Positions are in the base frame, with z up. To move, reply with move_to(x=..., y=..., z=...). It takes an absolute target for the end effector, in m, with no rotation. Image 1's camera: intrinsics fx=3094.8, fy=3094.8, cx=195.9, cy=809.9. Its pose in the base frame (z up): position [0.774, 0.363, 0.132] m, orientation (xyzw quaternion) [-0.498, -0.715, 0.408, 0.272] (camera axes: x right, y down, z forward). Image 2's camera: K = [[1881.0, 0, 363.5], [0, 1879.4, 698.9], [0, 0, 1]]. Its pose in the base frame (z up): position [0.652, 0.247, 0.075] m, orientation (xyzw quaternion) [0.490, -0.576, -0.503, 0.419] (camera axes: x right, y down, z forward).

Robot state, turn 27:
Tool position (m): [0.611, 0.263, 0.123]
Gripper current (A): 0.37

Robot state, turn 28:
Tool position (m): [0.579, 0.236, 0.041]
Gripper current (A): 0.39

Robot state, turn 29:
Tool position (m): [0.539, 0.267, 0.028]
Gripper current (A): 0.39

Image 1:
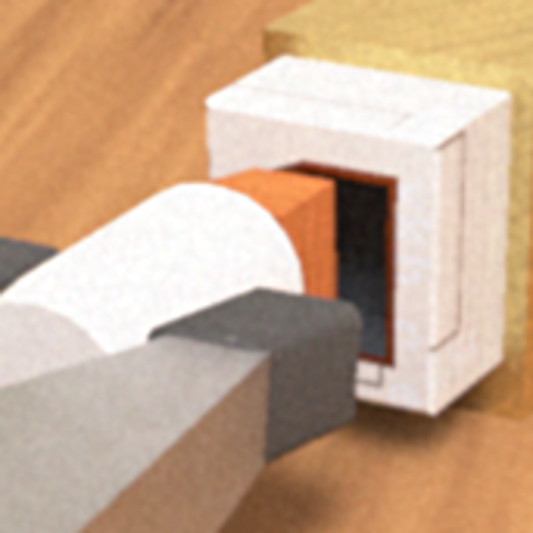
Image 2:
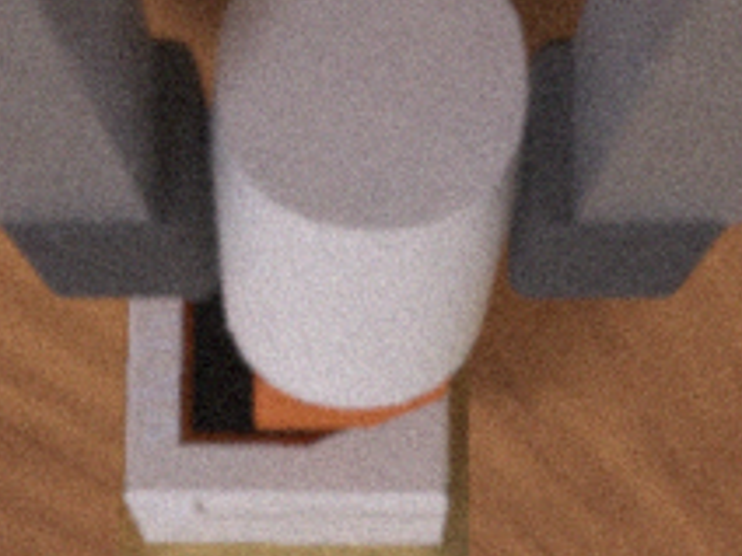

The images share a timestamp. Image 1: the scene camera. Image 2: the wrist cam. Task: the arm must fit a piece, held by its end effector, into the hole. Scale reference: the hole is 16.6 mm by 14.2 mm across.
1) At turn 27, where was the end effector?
[0.611, 0.263, 0.123]
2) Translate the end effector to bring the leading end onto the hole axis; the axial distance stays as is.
move_to(x=0.540, y=0.272, z=0.028)
